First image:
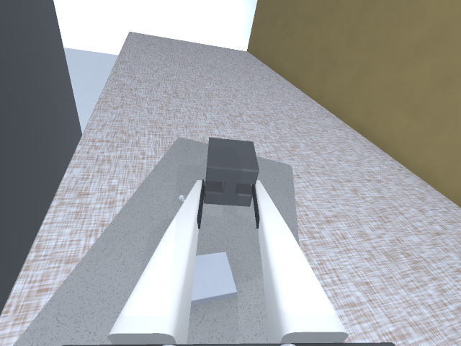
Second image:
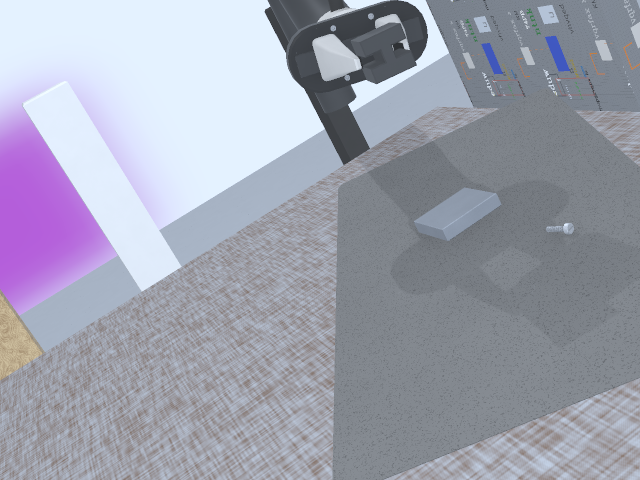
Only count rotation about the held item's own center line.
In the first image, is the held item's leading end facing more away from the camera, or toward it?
Away

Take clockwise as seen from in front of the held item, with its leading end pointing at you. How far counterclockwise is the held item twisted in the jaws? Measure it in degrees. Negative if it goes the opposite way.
7.0

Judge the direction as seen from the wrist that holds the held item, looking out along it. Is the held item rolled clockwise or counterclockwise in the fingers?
Clockwise

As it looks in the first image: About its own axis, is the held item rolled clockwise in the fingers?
Yes
